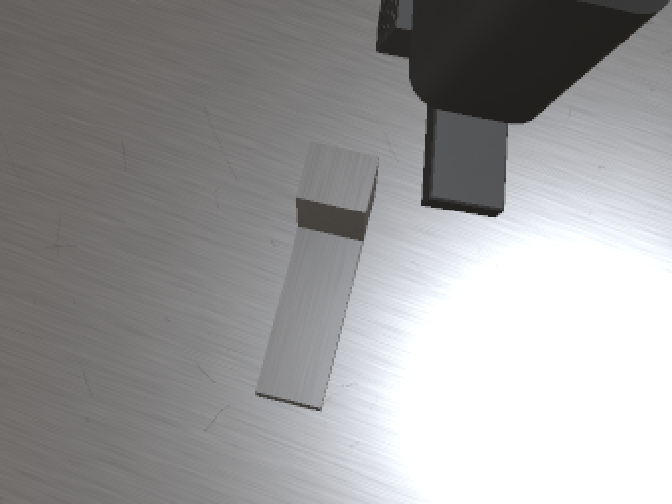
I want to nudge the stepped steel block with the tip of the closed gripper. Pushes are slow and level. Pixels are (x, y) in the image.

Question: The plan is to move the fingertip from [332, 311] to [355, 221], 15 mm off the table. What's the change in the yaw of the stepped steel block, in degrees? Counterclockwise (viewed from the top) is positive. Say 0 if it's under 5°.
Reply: 15
